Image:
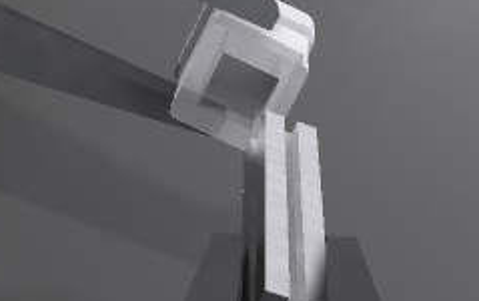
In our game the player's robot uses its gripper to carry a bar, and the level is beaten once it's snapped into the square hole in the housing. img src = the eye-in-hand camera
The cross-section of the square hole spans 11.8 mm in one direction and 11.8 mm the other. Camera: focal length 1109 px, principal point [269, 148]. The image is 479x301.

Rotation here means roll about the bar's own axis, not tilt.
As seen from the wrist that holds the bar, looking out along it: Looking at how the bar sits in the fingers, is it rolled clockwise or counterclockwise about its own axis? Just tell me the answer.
clockwise
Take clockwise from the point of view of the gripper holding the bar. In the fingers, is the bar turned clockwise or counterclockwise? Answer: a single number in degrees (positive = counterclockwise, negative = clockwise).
-22
